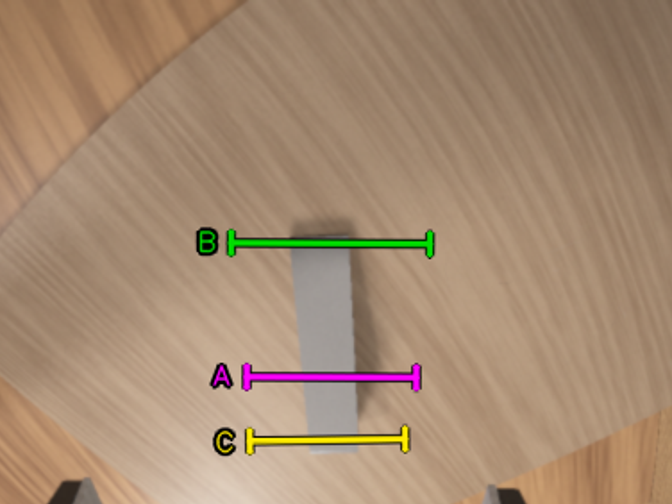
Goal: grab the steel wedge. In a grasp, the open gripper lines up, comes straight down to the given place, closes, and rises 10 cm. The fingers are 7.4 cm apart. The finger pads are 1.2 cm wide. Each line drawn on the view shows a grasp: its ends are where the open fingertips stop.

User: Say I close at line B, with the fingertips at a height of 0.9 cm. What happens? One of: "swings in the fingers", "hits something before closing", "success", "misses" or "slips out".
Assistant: misses
